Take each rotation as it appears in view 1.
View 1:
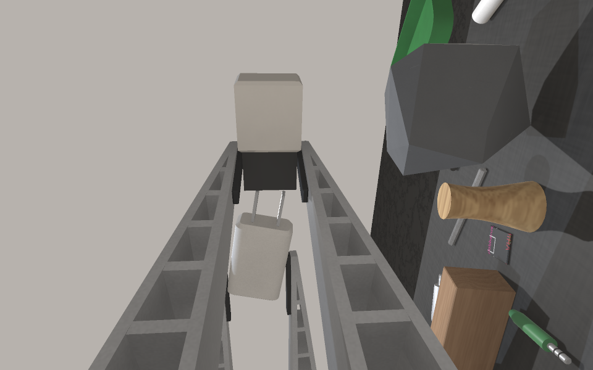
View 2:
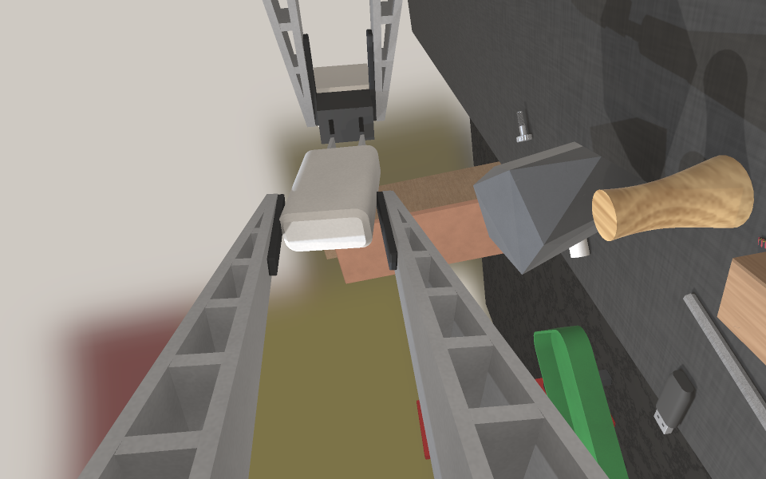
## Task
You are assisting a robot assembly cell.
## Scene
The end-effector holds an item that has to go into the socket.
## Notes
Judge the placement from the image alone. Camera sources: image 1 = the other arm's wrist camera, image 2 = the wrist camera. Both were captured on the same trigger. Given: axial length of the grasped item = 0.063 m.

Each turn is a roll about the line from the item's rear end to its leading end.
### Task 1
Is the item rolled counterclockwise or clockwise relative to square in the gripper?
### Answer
clockwise
